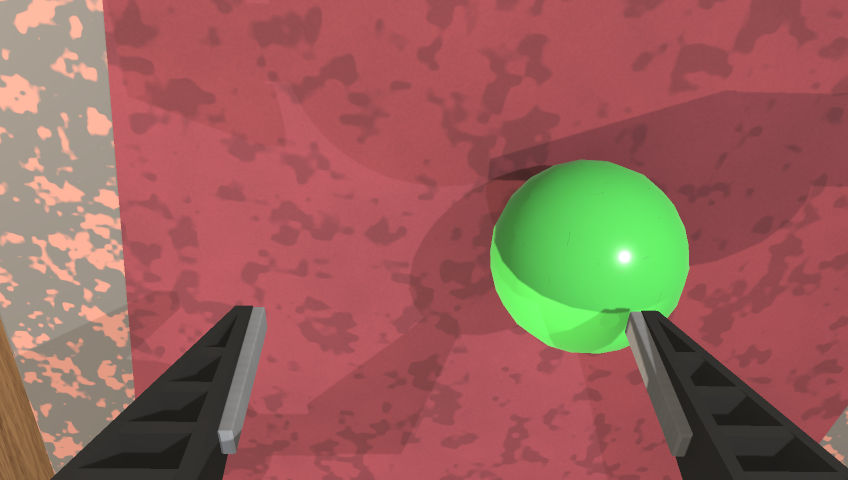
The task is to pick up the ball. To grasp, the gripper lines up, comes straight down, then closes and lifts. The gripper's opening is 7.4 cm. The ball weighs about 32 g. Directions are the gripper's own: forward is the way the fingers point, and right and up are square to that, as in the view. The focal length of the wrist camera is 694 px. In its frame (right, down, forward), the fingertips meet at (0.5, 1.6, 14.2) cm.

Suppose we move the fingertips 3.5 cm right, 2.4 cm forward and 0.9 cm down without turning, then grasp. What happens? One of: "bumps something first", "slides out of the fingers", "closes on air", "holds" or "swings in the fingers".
holds
